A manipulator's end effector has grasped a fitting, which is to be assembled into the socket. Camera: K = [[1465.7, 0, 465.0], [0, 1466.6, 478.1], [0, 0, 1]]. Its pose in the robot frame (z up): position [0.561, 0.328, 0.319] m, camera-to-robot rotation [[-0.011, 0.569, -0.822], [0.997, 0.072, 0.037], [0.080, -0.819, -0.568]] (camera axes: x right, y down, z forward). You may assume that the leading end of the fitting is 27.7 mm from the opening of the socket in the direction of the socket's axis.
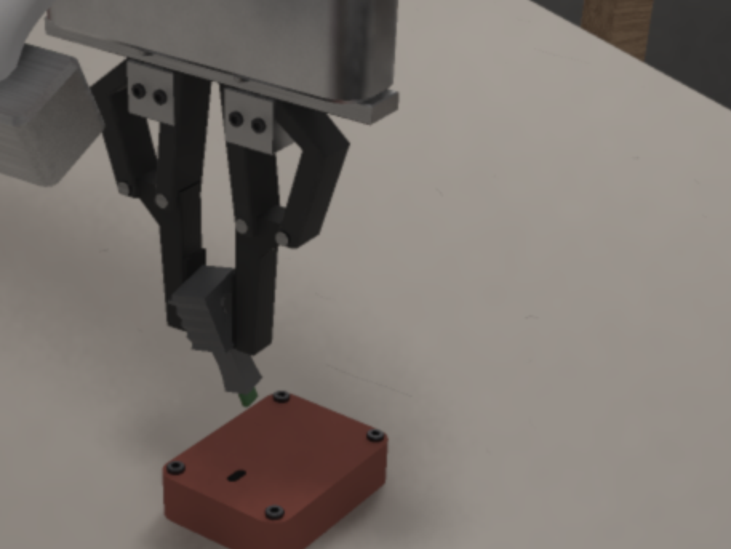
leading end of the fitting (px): (250,400)
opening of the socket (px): (236,475)
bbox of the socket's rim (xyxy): [226, 469, 246, 482]
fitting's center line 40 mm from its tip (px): (212,305)
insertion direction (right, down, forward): [-0.08, 0.82, 0.57]
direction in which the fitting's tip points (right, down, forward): [0.22, 0.75, 0.62]
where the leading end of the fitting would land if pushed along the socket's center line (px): (250,466)
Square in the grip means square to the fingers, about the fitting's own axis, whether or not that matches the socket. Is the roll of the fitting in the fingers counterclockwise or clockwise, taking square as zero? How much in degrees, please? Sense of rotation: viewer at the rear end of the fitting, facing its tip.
Hard to tell from this view: somewhere between 13° clockwise and 18° counterclockwise. A closer look or another angle would help.
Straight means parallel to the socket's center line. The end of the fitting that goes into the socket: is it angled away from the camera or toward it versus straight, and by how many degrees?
Away from the camera, 3°
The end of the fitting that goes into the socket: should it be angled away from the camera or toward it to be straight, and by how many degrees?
Toward the camera, 3°
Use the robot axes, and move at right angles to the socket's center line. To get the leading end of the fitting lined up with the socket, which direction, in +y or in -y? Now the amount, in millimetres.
-y, 4 mm
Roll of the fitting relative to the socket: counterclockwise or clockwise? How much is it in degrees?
Hard to tell from this view: somewhere between 9° clockwise and 21° counterclockwise. A closer look or another angle would help.
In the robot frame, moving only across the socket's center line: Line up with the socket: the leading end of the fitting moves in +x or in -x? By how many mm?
+x, 6 mm
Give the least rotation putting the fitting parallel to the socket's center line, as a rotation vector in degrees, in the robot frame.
[-17, -5, 0]
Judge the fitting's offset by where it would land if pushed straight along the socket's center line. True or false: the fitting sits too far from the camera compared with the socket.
True
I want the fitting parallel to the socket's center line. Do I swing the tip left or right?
left
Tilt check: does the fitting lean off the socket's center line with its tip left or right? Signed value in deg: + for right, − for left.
+18
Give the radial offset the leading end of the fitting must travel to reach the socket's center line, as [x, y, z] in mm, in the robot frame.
[6.2, -4.1, 0.0]
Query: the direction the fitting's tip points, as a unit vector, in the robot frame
[-0.09, 0.30, -0.95]
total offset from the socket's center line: 7 mm
